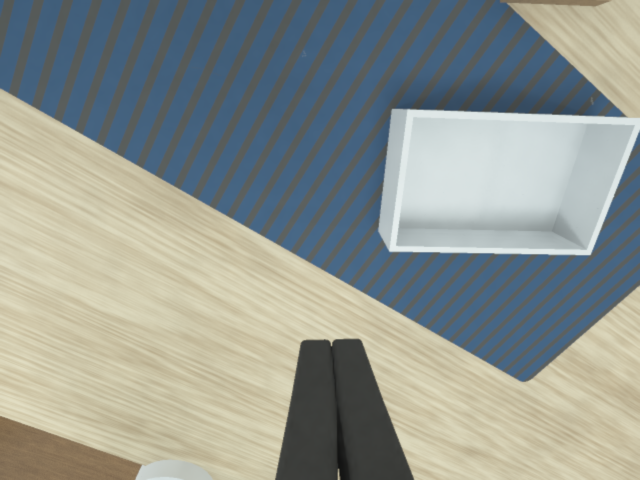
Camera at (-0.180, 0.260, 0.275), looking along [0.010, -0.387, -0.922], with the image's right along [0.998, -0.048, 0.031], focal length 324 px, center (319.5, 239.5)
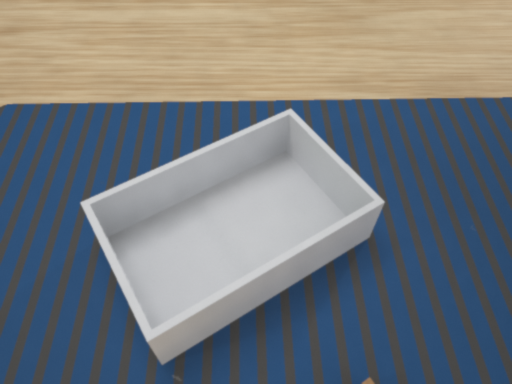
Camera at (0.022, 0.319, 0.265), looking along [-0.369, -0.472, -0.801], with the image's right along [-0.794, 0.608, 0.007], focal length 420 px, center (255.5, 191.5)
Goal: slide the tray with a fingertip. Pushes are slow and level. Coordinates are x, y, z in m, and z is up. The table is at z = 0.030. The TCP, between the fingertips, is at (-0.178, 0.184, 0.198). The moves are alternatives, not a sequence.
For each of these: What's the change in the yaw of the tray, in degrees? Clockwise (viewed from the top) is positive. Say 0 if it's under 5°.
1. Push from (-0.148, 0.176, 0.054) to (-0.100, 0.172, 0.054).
-10
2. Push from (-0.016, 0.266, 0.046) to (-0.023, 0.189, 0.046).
32
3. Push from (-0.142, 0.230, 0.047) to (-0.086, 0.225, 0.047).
6
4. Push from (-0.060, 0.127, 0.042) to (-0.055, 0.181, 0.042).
0
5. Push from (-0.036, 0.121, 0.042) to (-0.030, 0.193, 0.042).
-19
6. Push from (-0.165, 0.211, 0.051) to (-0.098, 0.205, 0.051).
0
